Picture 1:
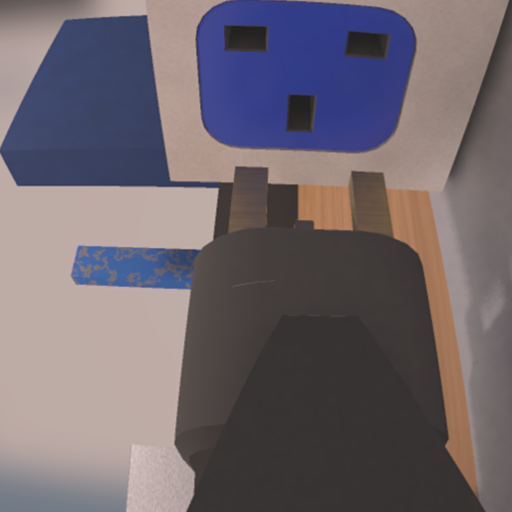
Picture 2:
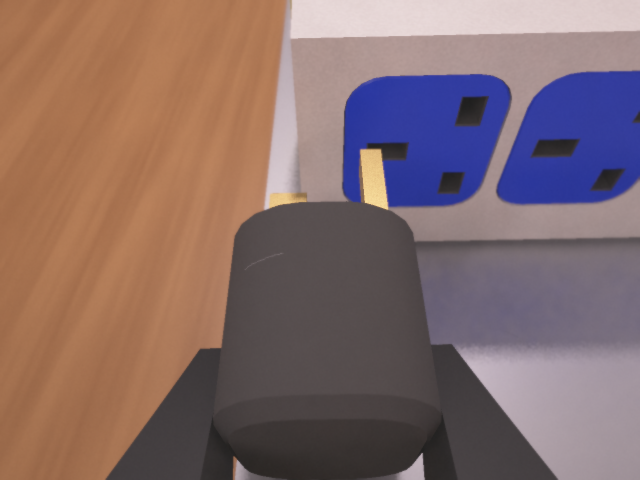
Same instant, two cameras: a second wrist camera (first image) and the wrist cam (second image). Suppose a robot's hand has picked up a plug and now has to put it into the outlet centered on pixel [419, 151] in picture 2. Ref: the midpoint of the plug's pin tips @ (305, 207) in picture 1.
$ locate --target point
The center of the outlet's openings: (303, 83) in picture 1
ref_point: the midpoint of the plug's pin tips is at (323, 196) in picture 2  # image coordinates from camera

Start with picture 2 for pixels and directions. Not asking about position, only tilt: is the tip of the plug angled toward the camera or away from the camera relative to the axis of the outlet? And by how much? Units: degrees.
0 degrees

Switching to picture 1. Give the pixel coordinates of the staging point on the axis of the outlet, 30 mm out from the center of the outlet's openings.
(306, 196)

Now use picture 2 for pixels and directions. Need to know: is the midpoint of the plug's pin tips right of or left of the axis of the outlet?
Left

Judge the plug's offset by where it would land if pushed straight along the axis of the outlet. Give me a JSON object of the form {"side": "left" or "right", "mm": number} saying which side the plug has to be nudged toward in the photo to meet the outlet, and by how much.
{"side": "right", "mm": 22}

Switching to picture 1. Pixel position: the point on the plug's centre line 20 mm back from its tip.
(307, 289)

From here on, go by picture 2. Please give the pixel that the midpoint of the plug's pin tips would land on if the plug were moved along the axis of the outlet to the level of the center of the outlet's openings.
(322, 158)

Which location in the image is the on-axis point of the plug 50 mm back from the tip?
(327, 431)

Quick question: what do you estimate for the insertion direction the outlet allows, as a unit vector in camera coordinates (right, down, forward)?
[-0.01, -0.80, 0.60]

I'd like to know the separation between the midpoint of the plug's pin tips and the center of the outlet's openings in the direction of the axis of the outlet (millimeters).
12 mm

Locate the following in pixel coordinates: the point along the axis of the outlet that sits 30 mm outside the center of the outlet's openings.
(439, 257)

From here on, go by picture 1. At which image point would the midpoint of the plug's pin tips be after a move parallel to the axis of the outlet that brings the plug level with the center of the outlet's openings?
(304, 167)

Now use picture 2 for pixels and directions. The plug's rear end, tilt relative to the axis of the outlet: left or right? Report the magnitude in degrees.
0 degrees
